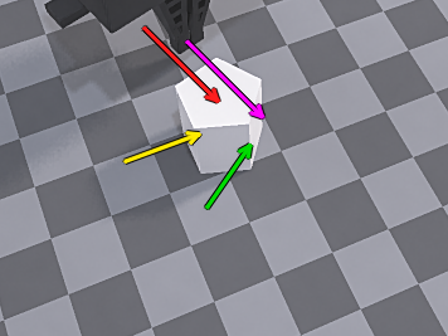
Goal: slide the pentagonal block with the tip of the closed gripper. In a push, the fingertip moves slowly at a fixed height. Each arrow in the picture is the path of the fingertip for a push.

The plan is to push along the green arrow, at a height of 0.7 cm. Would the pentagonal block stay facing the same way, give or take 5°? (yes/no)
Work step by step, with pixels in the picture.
The push goes from (207, 207) to (249, 145).
In the picture, it goes mostly up.
The center of mass is at (221, 119). Projected to the push's height, it's at (223, 134).
The push's line passes right of the center of mass.
Pushing up, right of the center of mass, turns it counterclockwise.
Answer: no
